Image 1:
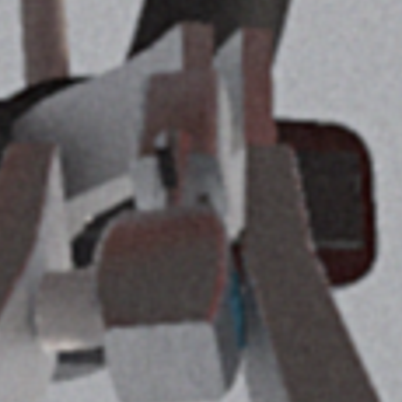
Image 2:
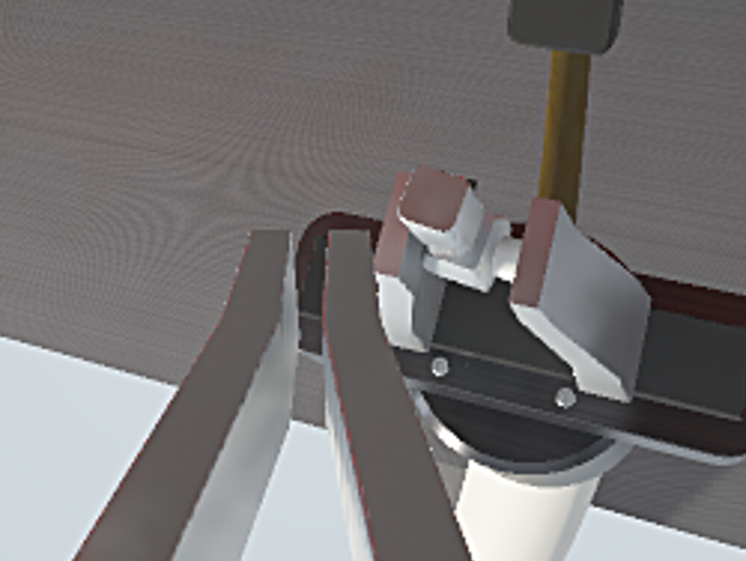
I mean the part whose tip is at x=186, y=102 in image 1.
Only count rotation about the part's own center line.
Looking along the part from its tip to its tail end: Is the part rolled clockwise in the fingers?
yes
